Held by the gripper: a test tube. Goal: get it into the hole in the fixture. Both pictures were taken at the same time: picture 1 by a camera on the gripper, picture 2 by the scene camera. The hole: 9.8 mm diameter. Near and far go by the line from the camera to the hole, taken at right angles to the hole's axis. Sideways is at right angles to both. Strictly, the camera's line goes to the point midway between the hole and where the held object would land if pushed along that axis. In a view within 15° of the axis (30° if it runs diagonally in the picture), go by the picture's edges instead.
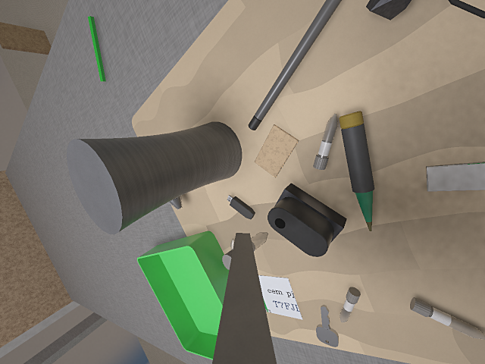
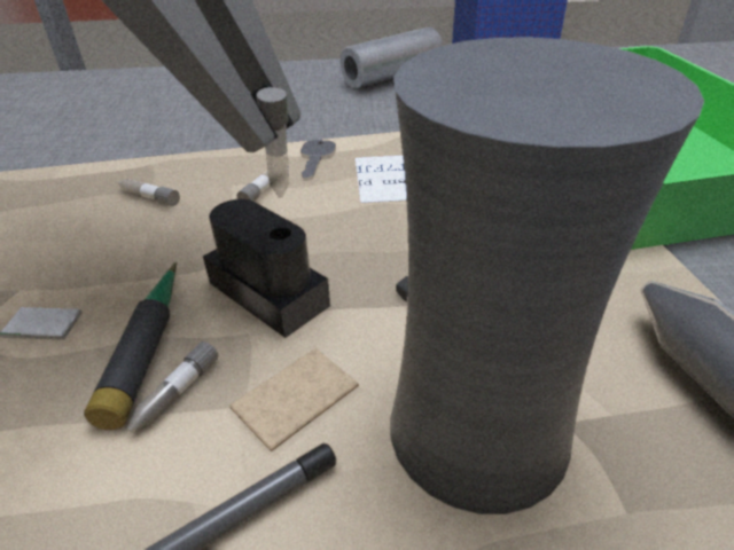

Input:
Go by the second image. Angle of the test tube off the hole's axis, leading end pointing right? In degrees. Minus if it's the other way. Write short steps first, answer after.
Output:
Leading end at [280, 196]
30 mm back along its center line: [275, 132]
If it were straight, that would be at [271, 128]
The difference has a component of 3.1 px right
At about 2.66 px/mm, that's 3.1 / 2.66 = 1.2 mm
Its rear end leans asin(1.2 / 30) = 2° that way, so its leading end points left
Answer: -2

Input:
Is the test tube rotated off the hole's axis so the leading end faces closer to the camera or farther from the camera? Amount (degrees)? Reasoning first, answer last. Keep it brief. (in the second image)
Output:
Leading end at [280, 196]
30 mm back along its center line: [275, 132]
If it were straight, that would be at [271, 128]
The difference has a component of 4.1 px closer to the camera
At about 1.11 px/mm, that's 4.1 / 1.11 = 3.7 mm
Its rear end leans asin(3.7 / 30) = 7° that way, so its leading end points farther from the camera
Answer: Farther, 7°

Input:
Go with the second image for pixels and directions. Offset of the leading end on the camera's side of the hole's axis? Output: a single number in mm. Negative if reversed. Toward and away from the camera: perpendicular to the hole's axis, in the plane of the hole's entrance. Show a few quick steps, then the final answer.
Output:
The second image: leading end at [280, 196], hole at [280, 233]
The first image: leading end at [266, 233], hole at [280, 223]
Let g be the gap along the axis, d the offset away from the second image's camera, and s the offset to the right in the second image
s ≈ 2.2 mm
In the second image it looks 15.2 mm out along the axis: 0.83 g + 0.56 d = 15.2
In the first image it looks -2.6 mm across the axis (right is positive): 0.87 d - 0.5 s = -2.6
Solving: g = 19.5 mm, d = -1.7 mm
Answer: +1.7
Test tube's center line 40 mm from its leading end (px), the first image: [234, 258]
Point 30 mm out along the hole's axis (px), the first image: [263, 242]
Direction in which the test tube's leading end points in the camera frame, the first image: [0.62, -0.21, 0.76]
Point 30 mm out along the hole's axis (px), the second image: [271, 172]
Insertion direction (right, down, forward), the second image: [0.02, 0.78, 0.63]
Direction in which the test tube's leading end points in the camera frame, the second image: [-0.04, 0.70, 0.71]
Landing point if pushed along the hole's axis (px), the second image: [285, 234]
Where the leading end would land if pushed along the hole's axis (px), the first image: [277, 222]
